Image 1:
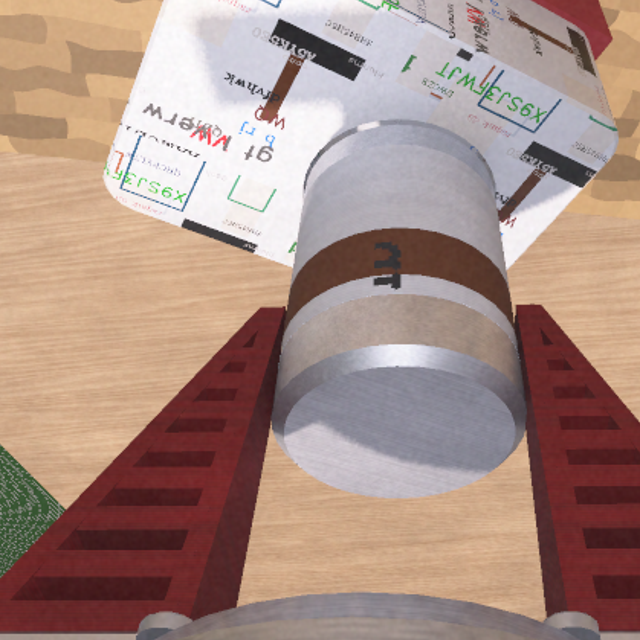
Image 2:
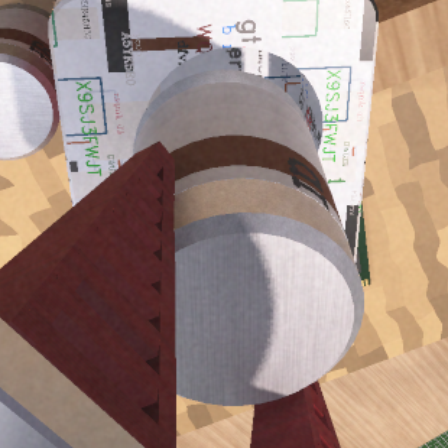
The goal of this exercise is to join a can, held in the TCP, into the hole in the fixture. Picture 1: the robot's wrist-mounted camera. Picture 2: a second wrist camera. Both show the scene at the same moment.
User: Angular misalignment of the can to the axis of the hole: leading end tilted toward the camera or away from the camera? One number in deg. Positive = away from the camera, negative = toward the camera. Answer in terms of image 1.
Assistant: 2
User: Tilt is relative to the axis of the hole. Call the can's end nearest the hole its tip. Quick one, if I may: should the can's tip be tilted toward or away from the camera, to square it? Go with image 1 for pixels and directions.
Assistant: Toward
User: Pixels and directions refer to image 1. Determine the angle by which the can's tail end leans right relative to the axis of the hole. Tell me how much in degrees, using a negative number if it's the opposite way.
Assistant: 1
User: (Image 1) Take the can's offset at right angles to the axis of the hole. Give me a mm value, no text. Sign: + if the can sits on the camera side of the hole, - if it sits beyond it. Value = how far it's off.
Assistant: 3.2
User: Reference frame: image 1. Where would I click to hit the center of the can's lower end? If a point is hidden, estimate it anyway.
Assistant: (399, 198)
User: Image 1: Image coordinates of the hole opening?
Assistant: (399, 198)
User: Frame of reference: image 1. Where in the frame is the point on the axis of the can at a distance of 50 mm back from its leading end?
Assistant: (400, 407)
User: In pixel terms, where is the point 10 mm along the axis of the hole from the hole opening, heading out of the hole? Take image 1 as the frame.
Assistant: (399, 232)
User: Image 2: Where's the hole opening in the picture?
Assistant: (234, 133)
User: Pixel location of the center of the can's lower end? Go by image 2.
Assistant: (222, 147)
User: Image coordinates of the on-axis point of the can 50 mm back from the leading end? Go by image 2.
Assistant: (239, 301)
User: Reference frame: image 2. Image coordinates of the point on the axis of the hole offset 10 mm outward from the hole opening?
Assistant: (239, 155)
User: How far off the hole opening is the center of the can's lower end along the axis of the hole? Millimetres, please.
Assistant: 3.5 mm
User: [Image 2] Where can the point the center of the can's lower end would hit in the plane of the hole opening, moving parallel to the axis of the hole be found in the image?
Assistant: (221, 140)
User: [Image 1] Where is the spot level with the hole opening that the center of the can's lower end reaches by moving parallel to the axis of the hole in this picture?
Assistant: (400, 186)
